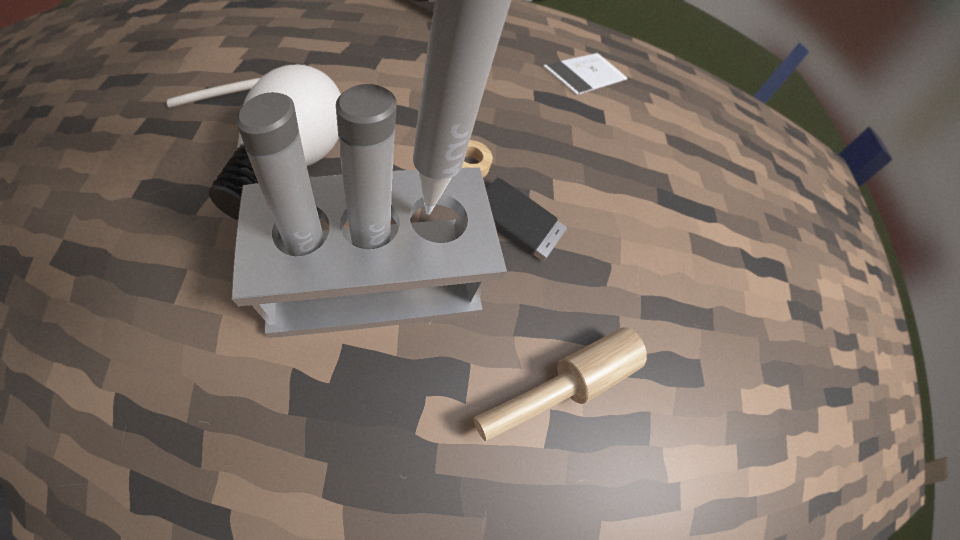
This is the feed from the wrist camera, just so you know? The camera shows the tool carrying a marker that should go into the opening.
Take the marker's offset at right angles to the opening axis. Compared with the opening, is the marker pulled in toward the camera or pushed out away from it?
Pulled in
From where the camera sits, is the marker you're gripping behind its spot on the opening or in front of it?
In front
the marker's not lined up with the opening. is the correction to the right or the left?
to the right
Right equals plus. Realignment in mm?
4 mm
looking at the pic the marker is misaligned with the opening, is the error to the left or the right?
to the left
